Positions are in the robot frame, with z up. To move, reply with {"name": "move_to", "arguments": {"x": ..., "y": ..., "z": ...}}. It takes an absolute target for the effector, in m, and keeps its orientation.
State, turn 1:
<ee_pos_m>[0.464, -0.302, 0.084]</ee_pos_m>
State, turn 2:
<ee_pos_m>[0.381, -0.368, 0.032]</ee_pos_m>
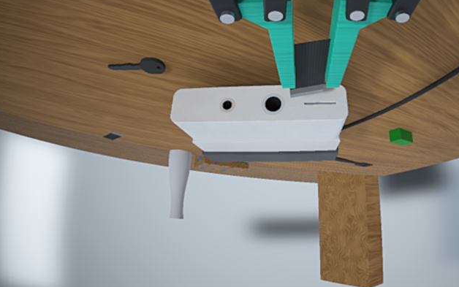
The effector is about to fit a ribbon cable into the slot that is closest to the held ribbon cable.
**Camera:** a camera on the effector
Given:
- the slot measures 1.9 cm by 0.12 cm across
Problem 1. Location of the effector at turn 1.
[0.464, -0.302, 0.084]

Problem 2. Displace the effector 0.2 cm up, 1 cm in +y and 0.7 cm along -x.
{"name": "move_to", "arguments": {"x": 0.374, "y": -0.358, "z": 0.034}}
